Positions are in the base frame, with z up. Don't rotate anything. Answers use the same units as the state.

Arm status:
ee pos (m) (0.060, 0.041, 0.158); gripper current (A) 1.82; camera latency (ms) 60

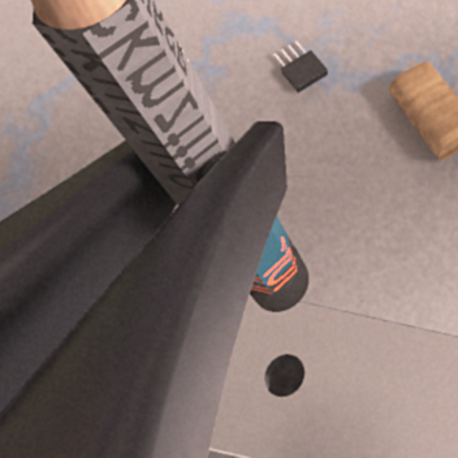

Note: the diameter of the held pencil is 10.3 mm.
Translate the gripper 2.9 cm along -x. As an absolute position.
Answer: (0.031, 0.041, 0.158)
